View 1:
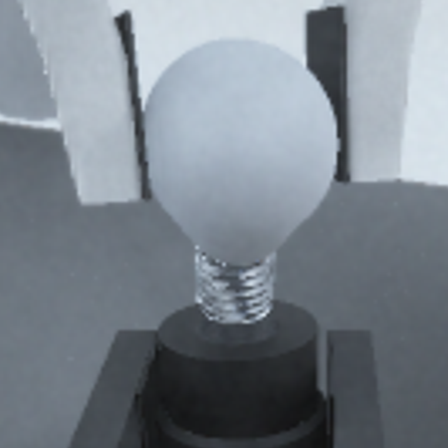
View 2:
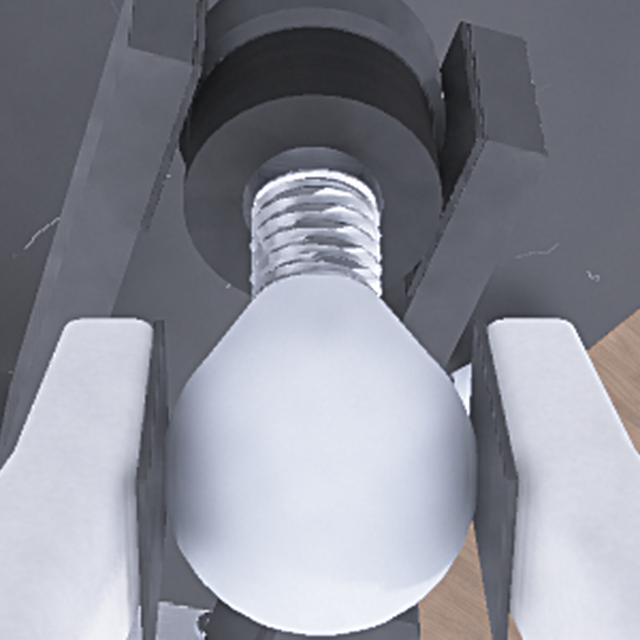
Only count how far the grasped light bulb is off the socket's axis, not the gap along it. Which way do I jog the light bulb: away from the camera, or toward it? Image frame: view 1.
toward
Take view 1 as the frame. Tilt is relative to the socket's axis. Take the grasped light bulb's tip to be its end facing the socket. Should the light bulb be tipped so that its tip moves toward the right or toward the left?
Its tip should move toward the right.
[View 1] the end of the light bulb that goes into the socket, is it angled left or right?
left
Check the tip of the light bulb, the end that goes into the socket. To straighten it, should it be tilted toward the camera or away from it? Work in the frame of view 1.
Toward the camera
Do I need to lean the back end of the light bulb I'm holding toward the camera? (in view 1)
No.
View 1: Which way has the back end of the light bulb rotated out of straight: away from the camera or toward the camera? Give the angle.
Toward the camera, 19°
